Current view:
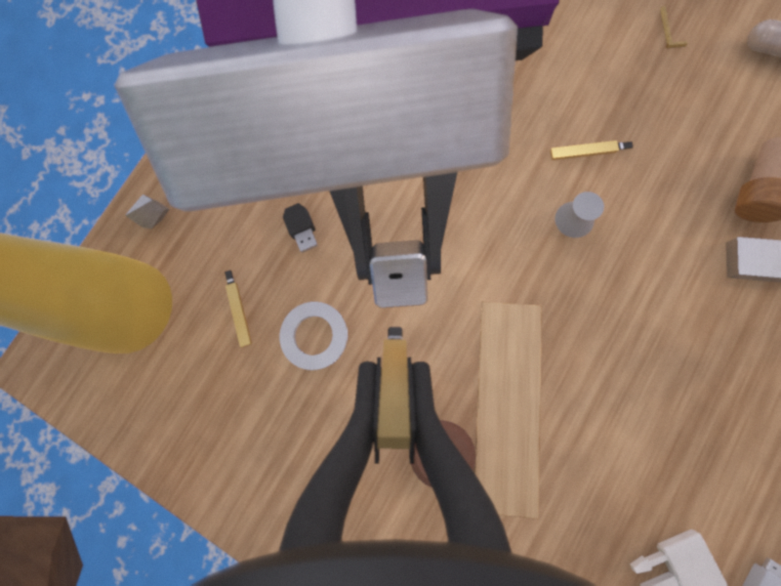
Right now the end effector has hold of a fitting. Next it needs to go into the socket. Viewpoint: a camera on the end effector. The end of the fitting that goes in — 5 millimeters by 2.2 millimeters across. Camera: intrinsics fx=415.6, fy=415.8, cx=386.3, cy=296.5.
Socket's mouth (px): (395, 276)
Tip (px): (395, 329)
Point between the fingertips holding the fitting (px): (394, 373)
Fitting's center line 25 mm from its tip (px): (394, 371)
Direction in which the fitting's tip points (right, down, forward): [0.02, -0.40, 0.92]
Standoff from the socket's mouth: 21 mm
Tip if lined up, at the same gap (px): (395, 303)
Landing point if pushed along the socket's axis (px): (395, 300)
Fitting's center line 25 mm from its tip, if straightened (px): (395, 376)
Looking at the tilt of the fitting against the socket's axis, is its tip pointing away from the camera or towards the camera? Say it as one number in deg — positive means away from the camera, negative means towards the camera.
+4
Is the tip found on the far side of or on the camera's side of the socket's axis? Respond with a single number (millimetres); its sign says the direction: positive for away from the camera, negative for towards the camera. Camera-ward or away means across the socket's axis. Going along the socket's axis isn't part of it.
+10
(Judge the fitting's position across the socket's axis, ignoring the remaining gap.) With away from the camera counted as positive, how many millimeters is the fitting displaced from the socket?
10 mm
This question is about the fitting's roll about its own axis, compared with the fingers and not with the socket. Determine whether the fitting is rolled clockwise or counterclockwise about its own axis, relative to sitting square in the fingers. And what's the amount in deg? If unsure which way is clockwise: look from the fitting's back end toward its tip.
0°
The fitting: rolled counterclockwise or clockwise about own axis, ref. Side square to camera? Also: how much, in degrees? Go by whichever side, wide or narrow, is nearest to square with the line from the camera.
1° counterclockwise
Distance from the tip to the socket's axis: 10 mm
